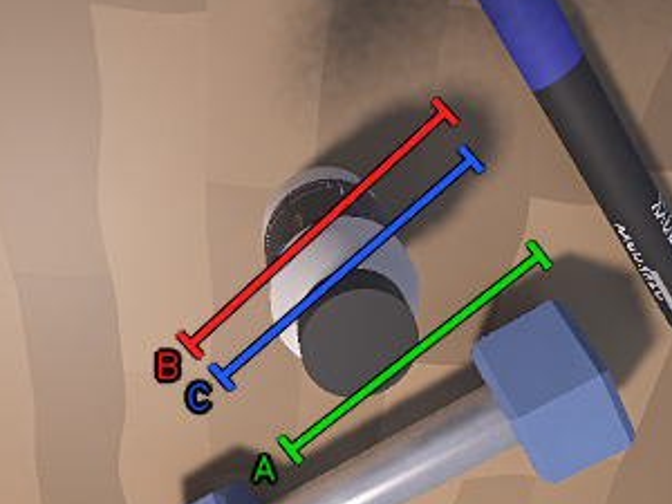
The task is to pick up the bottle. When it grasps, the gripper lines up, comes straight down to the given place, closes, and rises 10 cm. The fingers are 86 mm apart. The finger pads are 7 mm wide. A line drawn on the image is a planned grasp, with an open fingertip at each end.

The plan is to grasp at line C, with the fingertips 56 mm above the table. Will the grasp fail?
No
